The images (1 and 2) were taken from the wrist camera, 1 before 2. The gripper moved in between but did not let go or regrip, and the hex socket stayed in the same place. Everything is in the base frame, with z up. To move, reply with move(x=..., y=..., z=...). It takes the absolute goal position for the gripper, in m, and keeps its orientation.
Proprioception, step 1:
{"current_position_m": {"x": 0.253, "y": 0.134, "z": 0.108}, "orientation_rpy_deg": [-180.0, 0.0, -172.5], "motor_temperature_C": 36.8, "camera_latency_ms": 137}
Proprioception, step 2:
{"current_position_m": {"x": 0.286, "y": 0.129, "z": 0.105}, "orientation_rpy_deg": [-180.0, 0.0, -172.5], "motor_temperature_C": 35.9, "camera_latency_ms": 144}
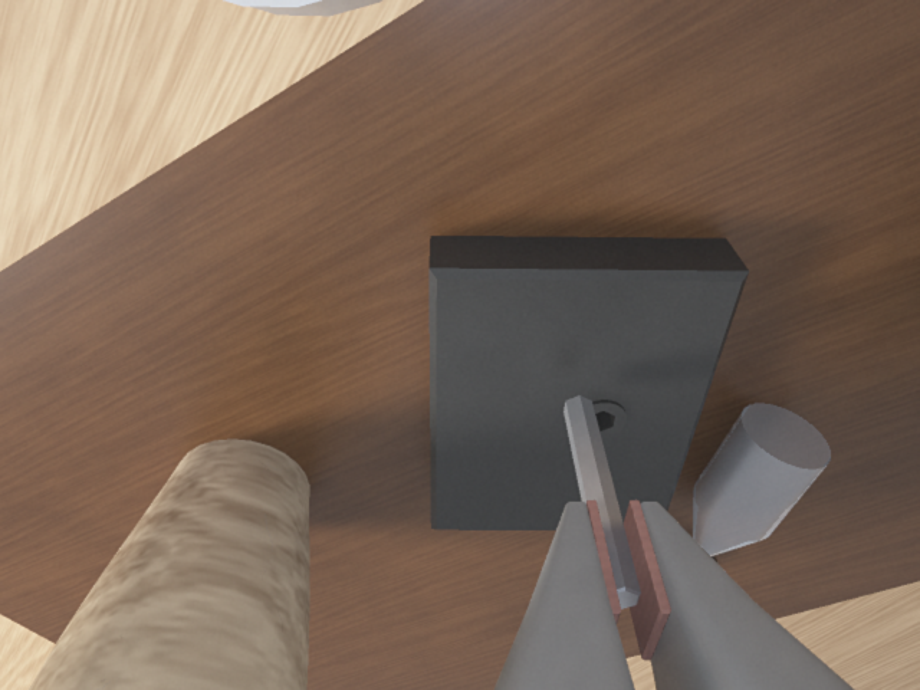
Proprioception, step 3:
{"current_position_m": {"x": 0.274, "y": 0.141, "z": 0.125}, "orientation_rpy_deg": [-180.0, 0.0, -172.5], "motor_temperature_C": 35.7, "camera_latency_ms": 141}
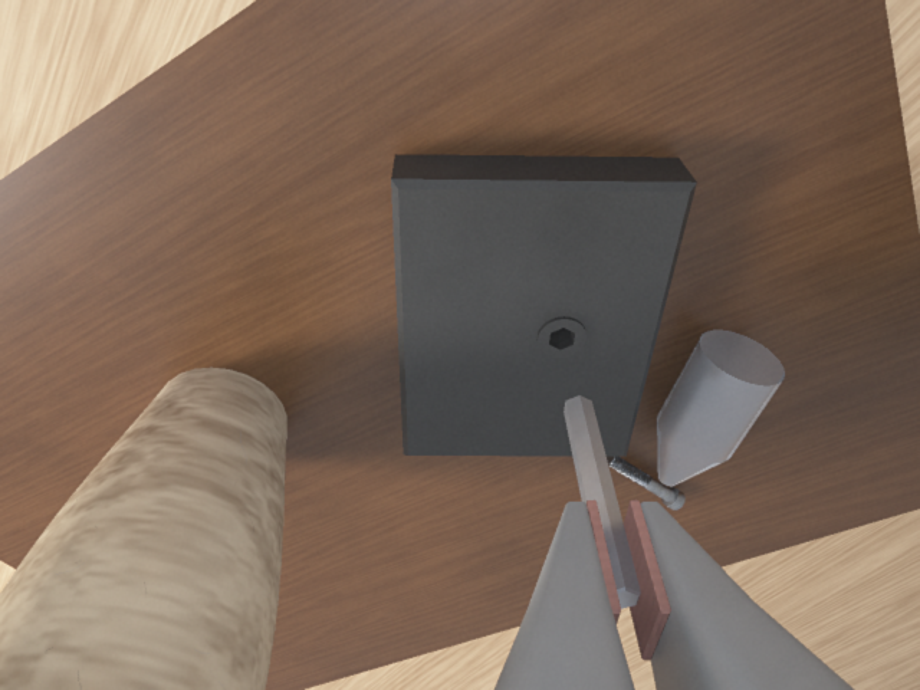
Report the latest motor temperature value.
35.7 C
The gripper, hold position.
move(x=0.274, y=0.141, z=0.125)
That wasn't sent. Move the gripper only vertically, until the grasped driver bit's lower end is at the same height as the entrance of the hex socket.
move(x=0.274, y=0.141, z=0.098)
